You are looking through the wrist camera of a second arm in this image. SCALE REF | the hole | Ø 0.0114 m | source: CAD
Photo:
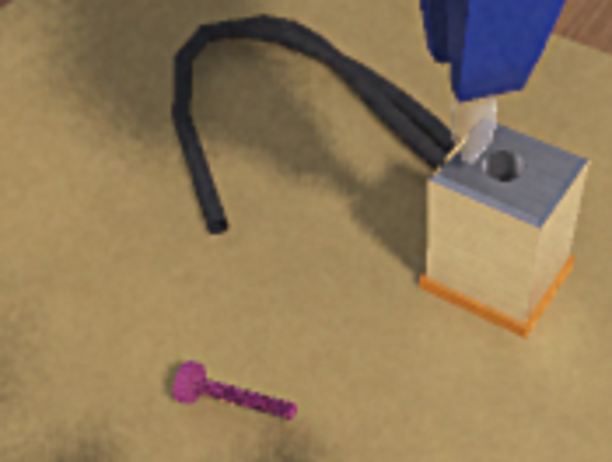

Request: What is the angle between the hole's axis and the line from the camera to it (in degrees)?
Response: 46 degrees

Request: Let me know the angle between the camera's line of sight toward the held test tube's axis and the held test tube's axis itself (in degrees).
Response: 43 degrees

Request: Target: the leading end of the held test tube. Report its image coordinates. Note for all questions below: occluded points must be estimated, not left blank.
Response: (469, 159)

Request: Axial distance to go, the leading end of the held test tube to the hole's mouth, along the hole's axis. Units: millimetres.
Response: 4 mm

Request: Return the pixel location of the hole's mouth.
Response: (503, 166)

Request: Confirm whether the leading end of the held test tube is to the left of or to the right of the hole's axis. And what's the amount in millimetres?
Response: Left, 9 mm

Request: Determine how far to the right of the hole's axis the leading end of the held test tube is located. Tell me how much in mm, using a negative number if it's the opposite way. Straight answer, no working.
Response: -9

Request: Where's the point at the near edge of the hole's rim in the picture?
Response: (502, 181)

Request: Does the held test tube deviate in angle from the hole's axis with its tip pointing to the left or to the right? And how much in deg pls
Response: Left, 1 degree

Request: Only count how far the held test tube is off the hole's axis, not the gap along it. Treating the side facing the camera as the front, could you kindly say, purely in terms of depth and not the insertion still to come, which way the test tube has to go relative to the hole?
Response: Toward the back

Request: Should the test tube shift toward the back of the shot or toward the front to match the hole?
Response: Toward the back

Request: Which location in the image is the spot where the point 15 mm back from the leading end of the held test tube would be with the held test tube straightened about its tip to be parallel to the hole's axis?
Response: (472, 115)

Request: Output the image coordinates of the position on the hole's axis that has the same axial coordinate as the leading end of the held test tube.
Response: (505, 153)

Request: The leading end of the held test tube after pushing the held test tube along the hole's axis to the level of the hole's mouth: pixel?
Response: (469, 171)
